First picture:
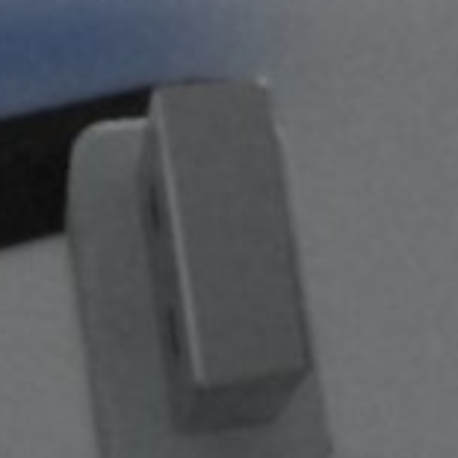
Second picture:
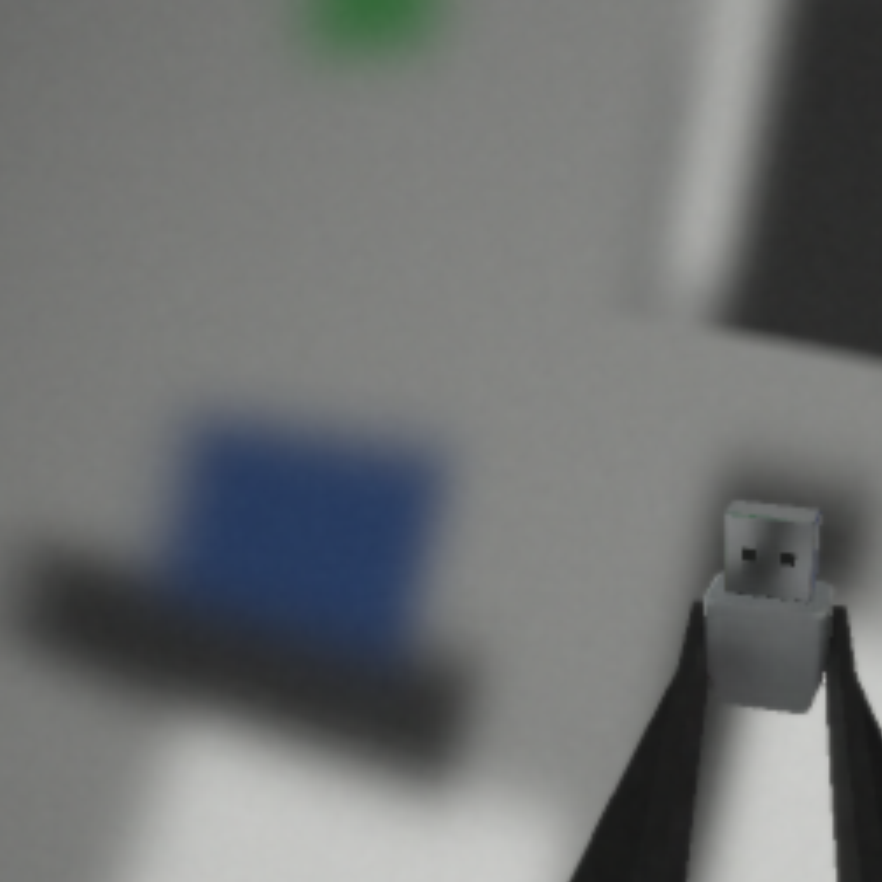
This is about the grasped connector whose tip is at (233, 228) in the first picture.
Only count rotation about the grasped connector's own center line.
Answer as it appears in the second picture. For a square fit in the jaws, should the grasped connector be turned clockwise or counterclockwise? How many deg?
Counterclockwise, 10 degrees
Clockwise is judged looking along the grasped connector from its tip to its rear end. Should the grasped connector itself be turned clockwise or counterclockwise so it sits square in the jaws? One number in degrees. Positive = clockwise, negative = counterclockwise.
-10
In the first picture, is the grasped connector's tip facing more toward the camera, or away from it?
Toward
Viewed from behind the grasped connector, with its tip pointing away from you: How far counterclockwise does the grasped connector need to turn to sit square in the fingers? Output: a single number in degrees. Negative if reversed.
-10
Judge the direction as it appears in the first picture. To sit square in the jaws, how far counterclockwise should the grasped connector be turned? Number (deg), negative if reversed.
10
